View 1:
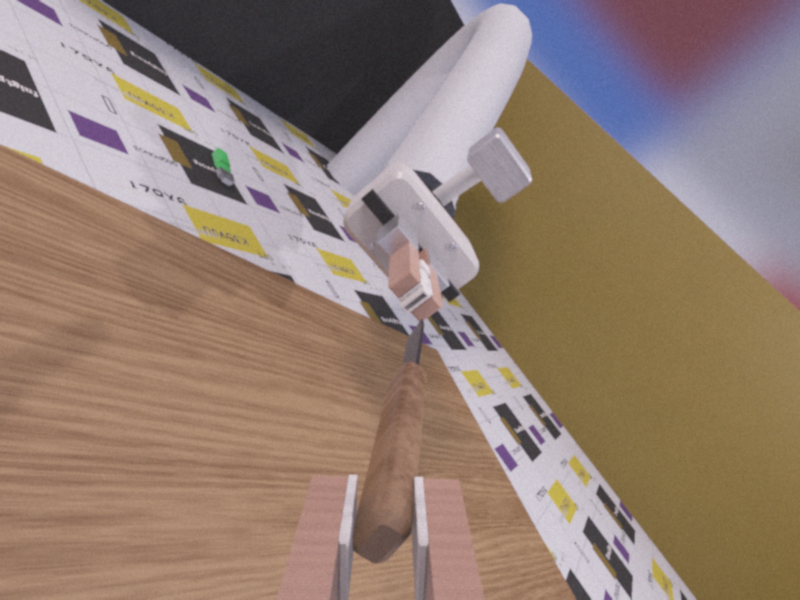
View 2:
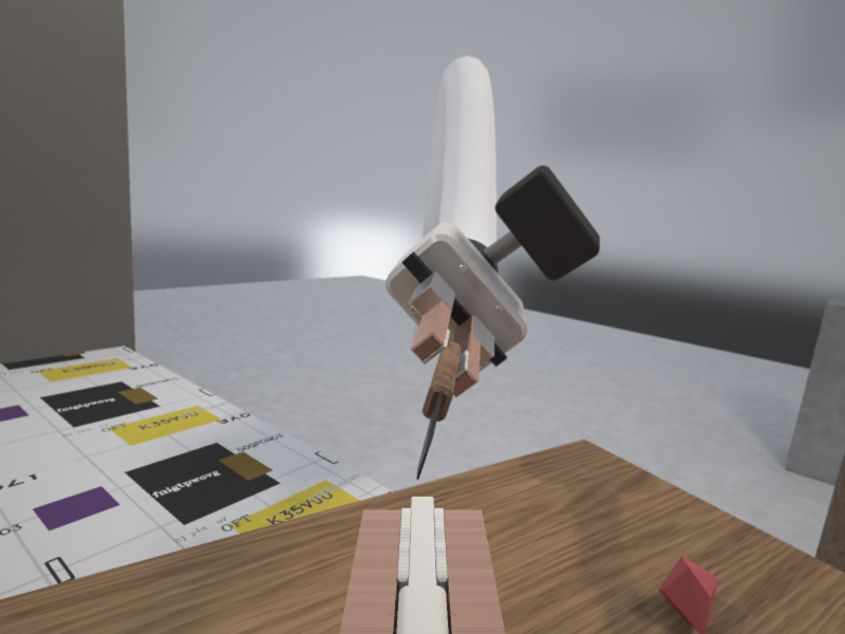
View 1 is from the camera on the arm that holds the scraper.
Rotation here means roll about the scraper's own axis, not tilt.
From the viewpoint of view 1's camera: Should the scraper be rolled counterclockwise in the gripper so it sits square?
Yes
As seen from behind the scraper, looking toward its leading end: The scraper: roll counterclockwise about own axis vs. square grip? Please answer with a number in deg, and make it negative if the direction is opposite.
-31
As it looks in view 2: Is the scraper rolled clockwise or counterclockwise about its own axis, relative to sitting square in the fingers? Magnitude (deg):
Counterclockwise, 31°
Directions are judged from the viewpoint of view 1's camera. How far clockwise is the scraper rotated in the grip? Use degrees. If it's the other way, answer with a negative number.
+31
